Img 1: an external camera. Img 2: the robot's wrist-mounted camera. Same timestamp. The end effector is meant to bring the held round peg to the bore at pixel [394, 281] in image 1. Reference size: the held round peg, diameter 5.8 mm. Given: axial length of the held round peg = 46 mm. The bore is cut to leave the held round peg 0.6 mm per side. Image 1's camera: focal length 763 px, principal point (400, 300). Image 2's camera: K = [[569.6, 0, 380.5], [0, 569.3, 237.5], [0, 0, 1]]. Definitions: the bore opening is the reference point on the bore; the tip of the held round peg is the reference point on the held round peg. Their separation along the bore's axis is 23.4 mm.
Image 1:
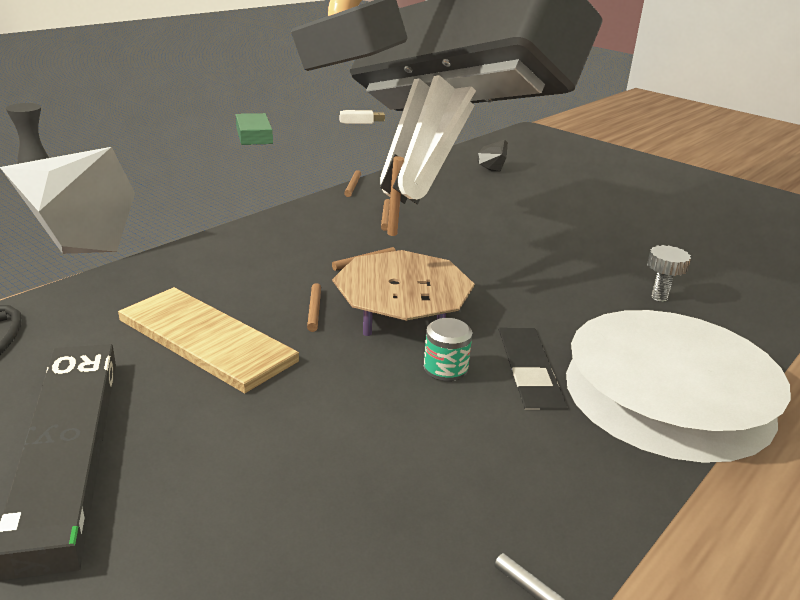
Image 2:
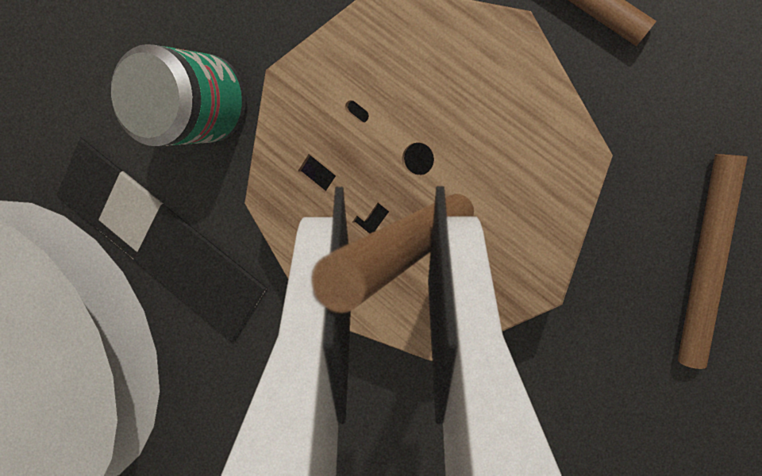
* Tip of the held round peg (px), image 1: (392, 233)
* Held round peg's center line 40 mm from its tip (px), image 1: (398, 168)
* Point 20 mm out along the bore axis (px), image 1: (396, 250)
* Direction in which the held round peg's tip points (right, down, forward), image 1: [-0.08, 0.85, 0.53]
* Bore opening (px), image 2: (417, 159)
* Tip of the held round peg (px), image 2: (457, 210)
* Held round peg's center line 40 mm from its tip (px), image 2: (362, 268)
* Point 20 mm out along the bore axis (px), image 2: (388, 166)
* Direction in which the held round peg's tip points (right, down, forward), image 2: [0.37, -0.19, 0.91]
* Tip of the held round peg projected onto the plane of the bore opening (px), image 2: (479, 193)
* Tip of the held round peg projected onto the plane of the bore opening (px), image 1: (390, 269)
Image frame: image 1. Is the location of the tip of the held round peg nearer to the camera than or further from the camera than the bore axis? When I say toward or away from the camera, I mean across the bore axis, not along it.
Further
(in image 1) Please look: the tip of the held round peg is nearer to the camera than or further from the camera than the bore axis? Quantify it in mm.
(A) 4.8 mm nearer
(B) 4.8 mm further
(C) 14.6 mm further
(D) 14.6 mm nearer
C
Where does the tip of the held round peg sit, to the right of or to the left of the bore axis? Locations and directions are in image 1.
Left
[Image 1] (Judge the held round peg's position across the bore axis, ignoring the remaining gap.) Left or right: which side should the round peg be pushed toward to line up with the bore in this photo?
right
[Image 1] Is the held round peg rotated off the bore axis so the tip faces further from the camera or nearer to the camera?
Further
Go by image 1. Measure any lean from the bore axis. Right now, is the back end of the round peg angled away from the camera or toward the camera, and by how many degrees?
Toward the camera, 2 degrees
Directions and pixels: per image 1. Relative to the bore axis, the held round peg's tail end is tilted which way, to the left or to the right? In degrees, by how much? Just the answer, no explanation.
Right, 2°
